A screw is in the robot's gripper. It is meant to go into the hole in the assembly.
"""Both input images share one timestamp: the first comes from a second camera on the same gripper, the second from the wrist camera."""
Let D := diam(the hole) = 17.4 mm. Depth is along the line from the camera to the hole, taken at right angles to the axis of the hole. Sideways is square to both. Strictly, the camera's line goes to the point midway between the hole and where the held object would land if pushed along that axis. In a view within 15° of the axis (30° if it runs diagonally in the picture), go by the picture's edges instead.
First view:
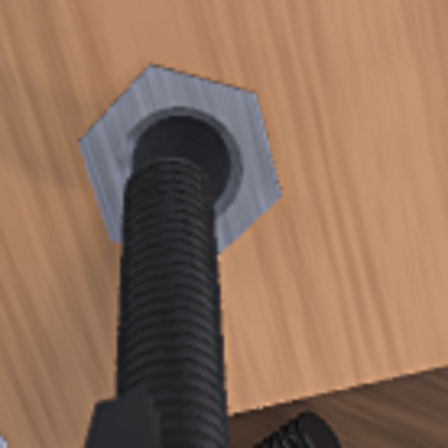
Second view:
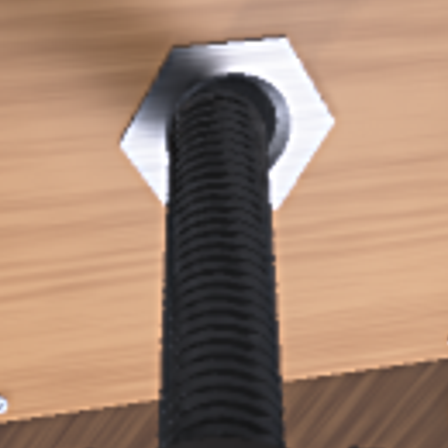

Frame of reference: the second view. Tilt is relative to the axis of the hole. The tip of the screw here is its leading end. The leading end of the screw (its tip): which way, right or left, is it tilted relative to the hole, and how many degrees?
Right, 12°
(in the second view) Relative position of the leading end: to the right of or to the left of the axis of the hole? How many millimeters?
left, 1 mm
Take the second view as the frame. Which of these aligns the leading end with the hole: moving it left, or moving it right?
right
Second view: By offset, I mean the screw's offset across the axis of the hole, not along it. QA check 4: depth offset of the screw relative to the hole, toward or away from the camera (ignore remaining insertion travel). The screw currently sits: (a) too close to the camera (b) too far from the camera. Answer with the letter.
a
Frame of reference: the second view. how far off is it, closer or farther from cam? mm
closer, 3 mm
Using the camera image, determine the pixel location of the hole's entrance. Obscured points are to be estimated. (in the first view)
x=180, y=169
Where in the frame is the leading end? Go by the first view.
x=168, y=194
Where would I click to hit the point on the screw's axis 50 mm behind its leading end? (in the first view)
x=170, y=377
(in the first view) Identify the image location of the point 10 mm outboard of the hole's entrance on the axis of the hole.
x=177, y=188
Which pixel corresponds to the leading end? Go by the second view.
x=218, y=131
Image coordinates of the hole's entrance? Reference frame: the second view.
x=228, y=133
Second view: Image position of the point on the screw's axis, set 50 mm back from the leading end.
x=220, y=326
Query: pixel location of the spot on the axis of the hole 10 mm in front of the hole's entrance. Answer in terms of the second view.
x=243, y=165
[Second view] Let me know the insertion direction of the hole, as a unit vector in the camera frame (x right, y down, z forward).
[-0.24, -0.69, 0.68]
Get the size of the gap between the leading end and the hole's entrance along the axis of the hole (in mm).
4 mm
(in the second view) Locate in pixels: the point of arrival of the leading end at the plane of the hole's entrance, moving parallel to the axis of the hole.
x=213, y=120
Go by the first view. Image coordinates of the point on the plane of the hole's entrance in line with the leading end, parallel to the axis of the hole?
x=169, y=188
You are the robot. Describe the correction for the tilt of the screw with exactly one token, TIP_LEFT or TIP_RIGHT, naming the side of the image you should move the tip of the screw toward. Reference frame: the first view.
TIP_RIGHT
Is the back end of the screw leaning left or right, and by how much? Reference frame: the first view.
Right, 6°
